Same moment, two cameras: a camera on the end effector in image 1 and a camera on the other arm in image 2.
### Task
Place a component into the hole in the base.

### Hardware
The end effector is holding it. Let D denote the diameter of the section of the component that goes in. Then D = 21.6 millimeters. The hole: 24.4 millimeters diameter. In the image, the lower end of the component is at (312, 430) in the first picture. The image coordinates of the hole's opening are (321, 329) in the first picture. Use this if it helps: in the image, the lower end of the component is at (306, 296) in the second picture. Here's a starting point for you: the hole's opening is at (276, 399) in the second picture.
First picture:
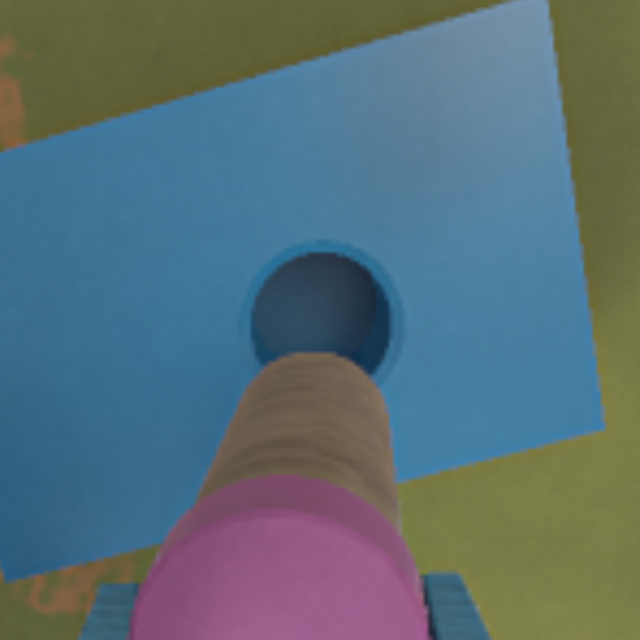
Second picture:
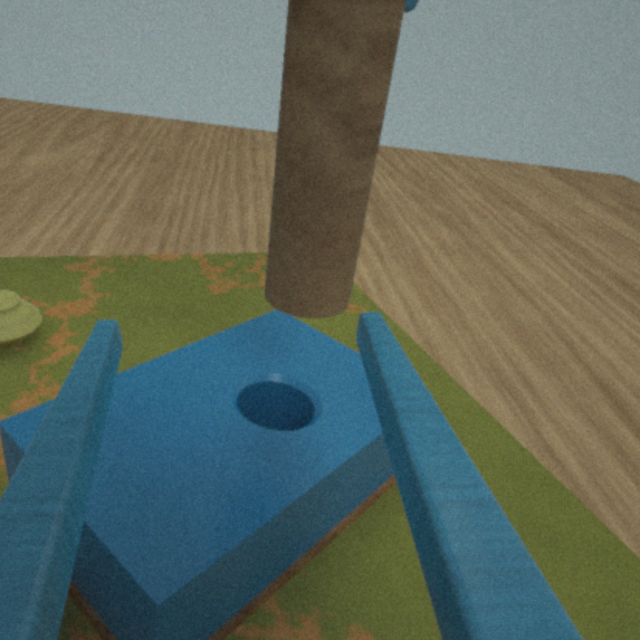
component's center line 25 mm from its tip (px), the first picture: (304, 481)
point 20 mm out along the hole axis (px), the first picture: (327, 350)
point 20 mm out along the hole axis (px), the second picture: (287, 345)
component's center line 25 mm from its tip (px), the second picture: (319, 199)
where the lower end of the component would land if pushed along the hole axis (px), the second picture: (282, 417)
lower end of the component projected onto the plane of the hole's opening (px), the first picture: (303, 374)
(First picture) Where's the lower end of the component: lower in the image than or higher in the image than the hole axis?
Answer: lower
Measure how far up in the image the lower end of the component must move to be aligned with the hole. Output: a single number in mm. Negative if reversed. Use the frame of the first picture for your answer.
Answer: 7.5
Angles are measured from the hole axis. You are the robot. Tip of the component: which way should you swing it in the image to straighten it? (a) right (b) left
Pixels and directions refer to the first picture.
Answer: b
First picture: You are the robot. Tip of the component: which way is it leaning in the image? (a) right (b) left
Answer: a
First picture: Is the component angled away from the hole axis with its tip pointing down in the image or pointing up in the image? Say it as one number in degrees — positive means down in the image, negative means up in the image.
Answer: 0
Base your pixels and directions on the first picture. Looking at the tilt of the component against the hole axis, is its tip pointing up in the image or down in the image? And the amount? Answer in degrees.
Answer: 0°
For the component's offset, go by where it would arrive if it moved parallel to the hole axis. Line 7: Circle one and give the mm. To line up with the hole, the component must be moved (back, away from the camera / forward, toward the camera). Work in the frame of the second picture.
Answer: Back, away from the camera, 7.6 mm
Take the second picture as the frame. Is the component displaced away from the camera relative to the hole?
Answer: No
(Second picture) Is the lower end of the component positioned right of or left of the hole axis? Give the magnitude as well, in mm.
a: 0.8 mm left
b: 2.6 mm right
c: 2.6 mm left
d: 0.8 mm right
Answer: b
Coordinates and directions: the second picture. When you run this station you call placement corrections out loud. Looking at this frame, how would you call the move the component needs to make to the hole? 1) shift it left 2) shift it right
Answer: 1
